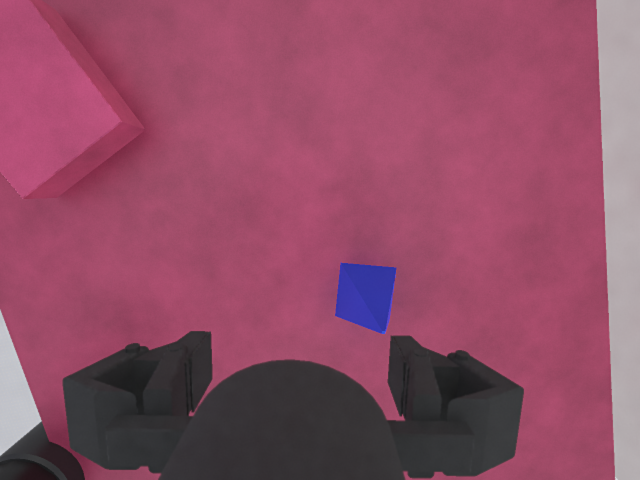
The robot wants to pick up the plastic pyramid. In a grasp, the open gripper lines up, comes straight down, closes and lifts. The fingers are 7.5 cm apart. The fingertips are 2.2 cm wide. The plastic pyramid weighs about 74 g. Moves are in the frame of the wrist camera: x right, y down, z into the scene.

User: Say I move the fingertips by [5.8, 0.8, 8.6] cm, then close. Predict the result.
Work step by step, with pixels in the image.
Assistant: Open fingertips: [338, 322] and [445, 324]
Their height above the table: 7.9 cm
Way in: clear.
The fingers overlap it by 0.6 cm from their tips.
Width at the pads: 0.6 cm
Once gripped, the pads press on it about 15° from head-on.
Weight: about 74 g
Center of mass: [369, 300], 0.0 cm horizontally from the middle of where it's gripped
The pads can hold that.
Answer: It's held firmly, and lifts cleanly.
